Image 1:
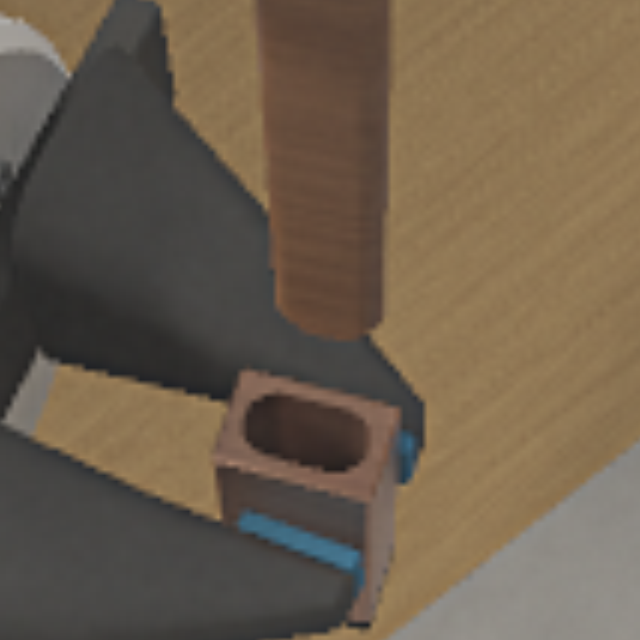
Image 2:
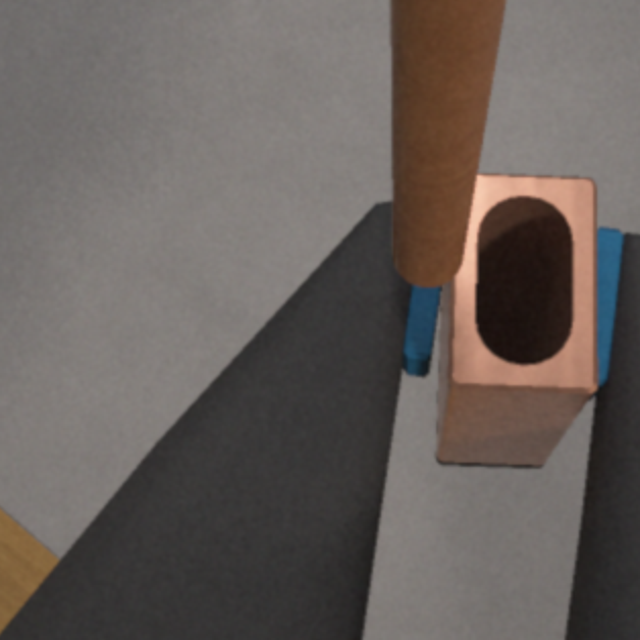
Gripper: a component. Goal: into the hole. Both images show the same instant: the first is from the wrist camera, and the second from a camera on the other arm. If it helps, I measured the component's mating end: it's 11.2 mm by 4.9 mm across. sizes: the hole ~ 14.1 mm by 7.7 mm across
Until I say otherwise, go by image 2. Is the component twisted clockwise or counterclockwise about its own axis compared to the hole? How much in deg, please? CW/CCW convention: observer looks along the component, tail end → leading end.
3° counterclockwise
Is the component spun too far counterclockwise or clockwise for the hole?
Counterclockwise
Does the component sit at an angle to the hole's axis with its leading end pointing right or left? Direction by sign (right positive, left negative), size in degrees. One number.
0
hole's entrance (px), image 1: (306, 432)
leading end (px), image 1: (330, 325)
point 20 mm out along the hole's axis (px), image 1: (302, 340)
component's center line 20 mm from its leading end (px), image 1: (328, 221)
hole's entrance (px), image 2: (524, 278)
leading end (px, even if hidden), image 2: (426, 228)
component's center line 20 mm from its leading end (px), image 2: (434, 112)
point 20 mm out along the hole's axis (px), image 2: (553, 186)
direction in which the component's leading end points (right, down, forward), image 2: [-0.02, 0.29, 0.96]
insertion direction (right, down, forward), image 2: [-0.01, 0.30, 0.95]
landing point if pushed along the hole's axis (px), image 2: (424, 269)
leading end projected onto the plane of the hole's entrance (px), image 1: (331, 369)
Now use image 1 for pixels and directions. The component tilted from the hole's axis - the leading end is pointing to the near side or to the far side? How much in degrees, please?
0°
